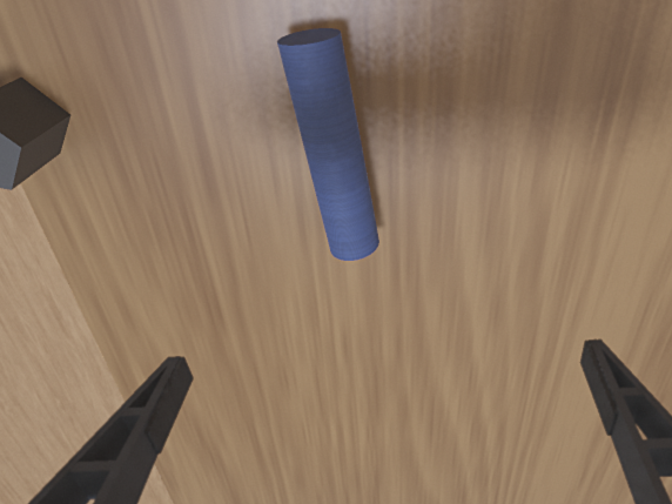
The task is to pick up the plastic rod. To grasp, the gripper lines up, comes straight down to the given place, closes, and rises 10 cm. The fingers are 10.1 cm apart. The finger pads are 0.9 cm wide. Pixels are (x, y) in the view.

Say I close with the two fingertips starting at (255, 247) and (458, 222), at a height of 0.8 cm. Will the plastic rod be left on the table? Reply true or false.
false
